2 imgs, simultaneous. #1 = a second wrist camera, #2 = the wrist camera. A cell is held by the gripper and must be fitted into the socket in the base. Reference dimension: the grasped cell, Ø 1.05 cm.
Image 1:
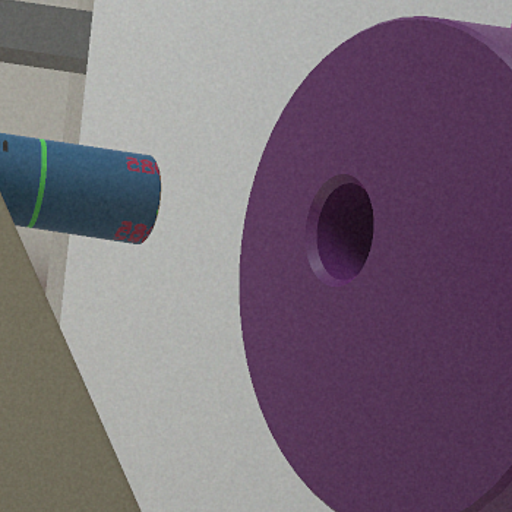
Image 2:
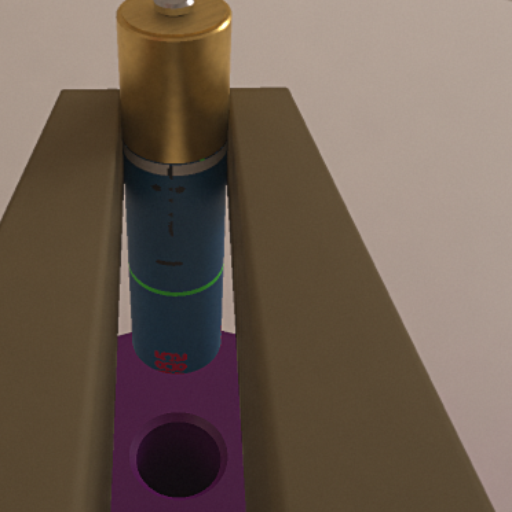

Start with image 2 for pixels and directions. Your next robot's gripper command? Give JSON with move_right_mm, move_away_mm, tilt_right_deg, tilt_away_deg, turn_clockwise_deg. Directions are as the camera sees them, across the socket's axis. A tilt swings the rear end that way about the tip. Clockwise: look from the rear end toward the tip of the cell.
{"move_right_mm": 0.1, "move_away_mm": -0.2, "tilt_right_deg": 0, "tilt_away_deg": 0, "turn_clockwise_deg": 0}
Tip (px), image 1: [146, 200]
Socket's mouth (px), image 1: [336, 230]
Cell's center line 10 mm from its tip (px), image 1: [60, 187]
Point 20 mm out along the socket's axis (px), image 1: [163, 203]
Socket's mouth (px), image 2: [178, 454]
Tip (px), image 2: [176, 340]
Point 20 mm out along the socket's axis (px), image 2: [177, 352]
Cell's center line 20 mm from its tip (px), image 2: [175, 211]
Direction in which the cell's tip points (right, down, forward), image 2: [0.02, 0.83, 0.55]
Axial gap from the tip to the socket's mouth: 22 mm
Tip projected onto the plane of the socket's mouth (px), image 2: [177, 452]
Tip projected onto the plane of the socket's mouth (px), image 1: [335, 229]
